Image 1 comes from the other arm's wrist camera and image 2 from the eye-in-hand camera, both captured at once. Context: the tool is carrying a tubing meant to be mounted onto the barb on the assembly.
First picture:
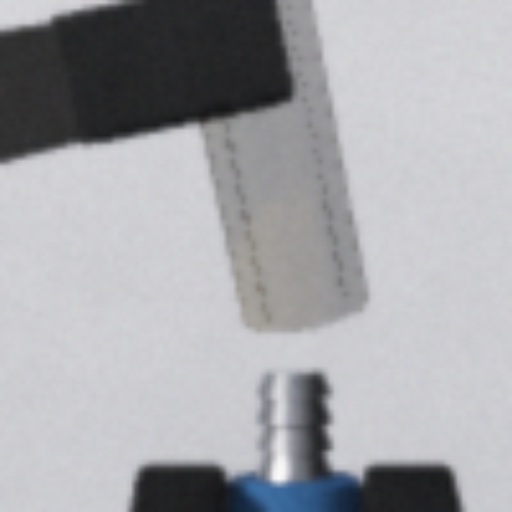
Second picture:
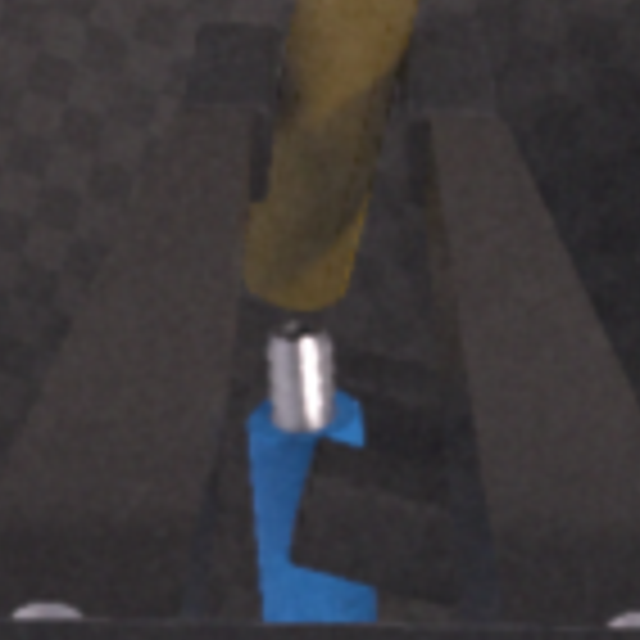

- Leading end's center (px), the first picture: (306, 311)
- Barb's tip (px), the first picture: (293, 371)
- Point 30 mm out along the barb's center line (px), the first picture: (291, 119)
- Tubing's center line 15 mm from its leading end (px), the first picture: (282, 191)
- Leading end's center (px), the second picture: (292, 275)
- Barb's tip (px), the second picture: (297, 329)
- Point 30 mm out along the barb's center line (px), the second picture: (281, 121)
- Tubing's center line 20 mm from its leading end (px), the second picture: (321, 153)
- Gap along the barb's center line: 7.1 mm
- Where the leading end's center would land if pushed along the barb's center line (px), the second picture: (296, 324)
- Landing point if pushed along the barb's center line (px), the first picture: (307, 371)
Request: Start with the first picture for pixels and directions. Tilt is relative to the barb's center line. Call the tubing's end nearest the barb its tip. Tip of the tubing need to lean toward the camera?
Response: Yes
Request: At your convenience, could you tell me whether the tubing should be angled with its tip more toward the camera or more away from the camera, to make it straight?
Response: Toward
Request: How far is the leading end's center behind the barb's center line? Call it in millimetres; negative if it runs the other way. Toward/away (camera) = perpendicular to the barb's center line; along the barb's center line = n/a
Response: +0.3
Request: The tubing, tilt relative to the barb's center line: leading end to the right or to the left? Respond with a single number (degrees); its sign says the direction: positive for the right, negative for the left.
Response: +11
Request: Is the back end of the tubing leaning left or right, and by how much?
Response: Left, 11°
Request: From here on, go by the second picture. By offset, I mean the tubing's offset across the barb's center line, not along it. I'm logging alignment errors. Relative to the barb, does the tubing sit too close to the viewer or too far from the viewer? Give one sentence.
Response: It sits too far from the viewer.
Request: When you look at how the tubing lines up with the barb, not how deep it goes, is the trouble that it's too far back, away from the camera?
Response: Yes
